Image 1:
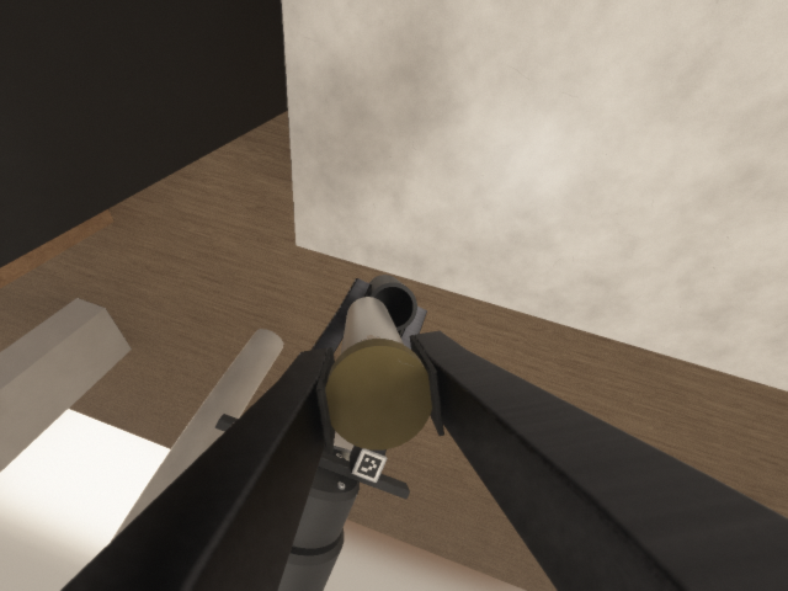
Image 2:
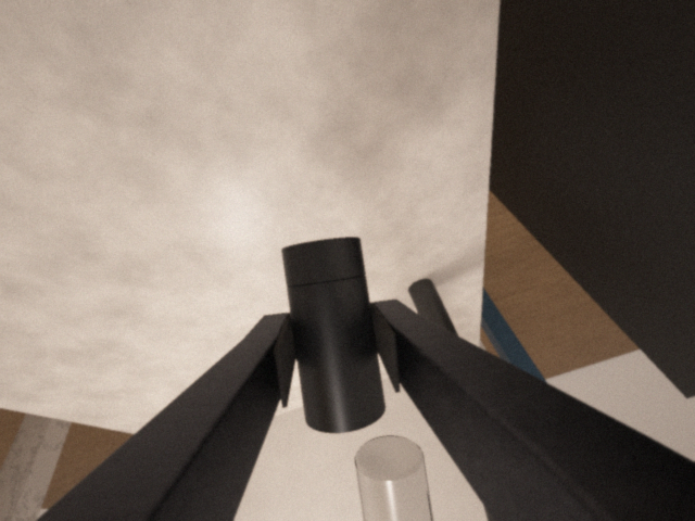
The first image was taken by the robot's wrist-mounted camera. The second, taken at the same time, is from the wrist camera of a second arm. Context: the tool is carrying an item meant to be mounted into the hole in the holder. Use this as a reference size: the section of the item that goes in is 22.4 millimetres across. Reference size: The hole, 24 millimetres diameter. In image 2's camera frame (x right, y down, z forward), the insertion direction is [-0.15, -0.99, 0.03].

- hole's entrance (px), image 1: (392, 307)
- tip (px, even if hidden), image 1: (367, 317)
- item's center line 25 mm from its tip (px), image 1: (369, 327)
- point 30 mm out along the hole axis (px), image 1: (398, 317)
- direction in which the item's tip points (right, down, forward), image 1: [-0.07, -0.12, 0.99]
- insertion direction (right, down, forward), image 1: [-0.07, -0.12, 0.99]
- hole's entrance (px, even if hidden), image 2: (345, 410)
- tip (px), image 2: (388, 453)
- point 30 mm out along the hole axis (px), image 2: (357, 496)
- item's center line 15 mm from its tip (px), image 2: (395, 500)
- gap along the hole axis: 0.0113 m
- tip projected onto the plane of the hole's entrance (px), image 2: (382, 417)
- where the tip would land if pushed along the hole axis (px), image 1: (367, 313)
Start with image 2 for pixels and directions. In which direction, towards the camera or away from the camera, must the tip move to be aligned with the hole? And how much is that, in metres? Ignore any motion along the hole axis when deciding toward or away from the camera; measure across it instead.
0.0086 m away
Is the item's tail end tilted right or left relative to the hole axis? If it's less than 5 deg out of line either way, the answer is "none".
none
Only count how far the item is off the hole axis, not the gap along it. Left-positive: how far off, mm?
-12.2 mm
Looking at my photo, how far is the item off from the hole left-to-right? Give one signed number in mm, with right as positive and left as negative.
+12.2 mm
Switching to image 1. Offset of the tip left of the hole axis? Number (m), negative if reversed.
0.0146
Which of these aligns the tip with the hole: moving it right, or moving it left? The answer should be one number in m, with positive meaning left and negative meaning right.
-0.0146
